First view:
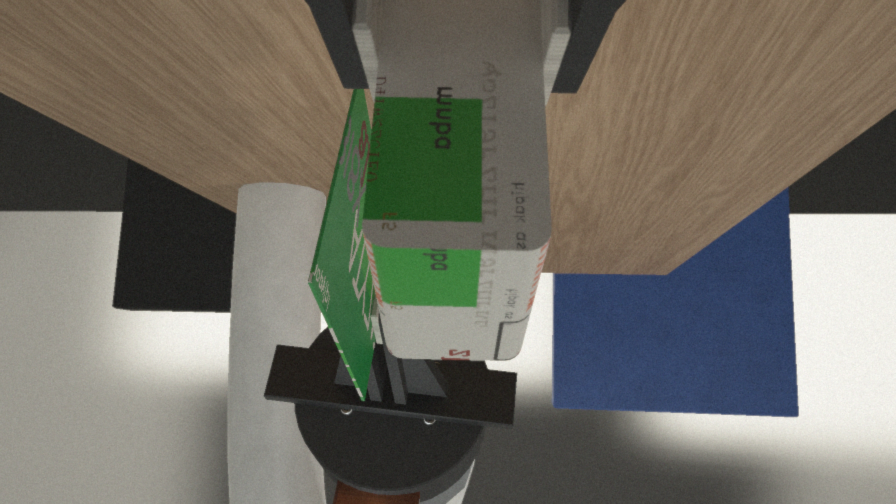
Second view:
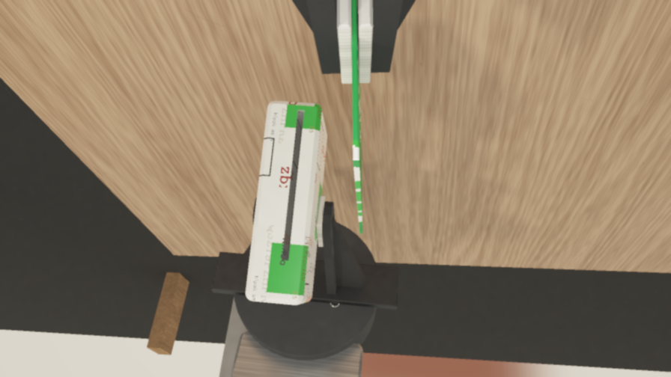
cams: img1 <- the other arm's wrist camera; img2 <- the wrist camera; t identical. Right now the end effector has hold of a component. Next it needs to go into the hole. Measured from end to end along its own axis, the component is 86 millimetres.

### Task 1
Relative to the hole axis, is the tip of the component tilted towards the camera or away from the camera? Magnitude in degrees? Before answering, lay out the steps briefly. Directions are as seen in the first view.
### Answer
Tip at (336, 168)
50 mm back along its center line: (364, 270)
If it were straight, that would be at (361, 274)
The difference has a component of 3.5 px away from the camera
At about 3.19 px/mm, that's 3.5 / 3.19 = 1.1 mm
Its back end leans asin(1.1 / 50) = 1° that way, so its tip points towards the camera
Answer: Towards, 1 deg
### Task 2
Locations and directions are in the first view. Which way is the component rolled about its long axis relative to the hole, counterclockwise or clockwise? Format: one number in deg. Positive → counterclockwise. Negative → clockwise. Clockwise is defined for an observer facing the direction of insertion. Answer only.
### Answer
5
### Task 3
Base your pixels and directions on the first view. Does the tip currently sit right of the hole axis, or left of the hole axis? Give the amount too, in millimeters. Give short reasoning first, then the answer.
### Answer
Tip at (336, 168), hole at (444, 137)
Gap along the axis ≈ 22.0 mm
Pushed straight in, it lands at (319, 99)
Its miss has a component of 118.2 px left
Scale that way ≈ 5.46 px/mm
Offset = 118.2 / 5.46 = 21.6 mm
Answer: Left, 21.6 mm
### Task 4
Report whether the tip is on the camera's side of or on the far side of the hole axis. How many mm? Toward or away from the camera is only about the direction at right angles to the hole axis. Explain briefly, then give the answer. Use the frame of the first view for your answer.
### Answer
The first view: tip at (336, 168), hole at (444, 137)
The second view: tip at (360, 149), hole at (293, 183)
Let g be the gap along the axis, d the offset away from the first view's camera, and s the offset to the right in the first view
s ≈ -21.7 mm
In the first view it looks 6.4 mm out along the axis: 0.62 g - 0.78 d - 0.11 s = 6.4
In the second view it looks -2.2 mm out along the axis: 0.23 g + 0.66 d + 0.71 s = -2.2
Solving: g = 22.0 mm, d = 12.3 mm
Answer: Far side, 12.3 mm
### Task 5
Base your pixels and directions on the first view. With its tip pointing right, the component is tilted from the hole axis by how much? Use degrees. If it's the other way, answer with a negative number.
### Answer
-1
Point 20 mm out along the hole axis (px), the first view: (444, 198)
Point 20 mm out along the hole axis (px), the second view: (285, 171)
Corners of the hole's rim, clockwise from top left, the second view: (297, 109), (304, 110), (288, 260), (281, 260)
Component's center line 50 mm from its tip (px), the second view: (357, 87)
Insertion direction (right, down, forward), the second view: [0.04, 0.19, 0.98]
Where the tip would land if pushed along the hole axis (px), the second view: (359, 165)
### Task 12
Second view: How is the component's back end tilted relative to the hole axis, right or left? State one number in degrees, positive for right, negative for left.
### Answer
-1
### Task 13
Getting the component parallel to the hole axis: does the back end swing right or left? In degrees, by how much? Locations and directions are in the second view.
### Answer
Right, 1 deg
